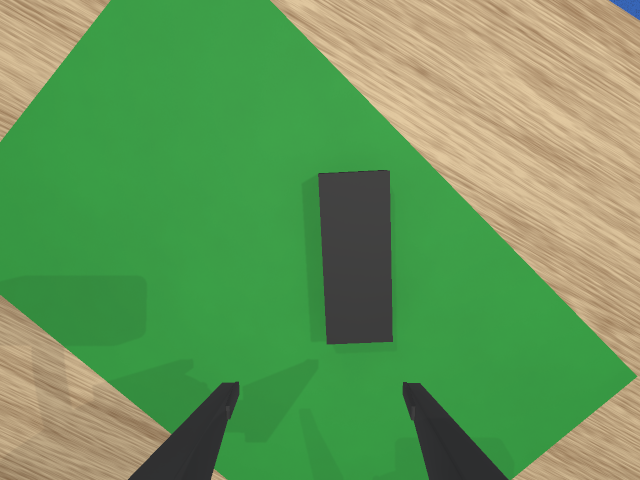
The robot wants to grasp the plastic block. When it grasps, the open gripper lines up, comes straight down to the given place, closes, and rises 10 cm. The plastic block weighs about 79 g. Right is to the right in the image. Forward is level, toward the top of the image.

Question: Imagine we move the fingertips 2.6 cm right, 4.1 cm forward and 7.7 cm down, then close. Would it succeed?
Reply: Yes.

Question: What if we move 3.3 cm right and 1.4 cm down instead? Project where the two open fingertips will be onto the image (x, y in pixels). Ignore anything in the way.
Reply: (316, 371) and (468, 372)

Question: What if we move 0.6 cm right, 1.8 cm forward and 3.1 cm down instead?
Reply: (262, 320) and (403, 320)

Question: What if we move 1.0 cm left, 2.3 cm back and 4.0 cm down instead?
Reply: (237, 386) and (367, 386)
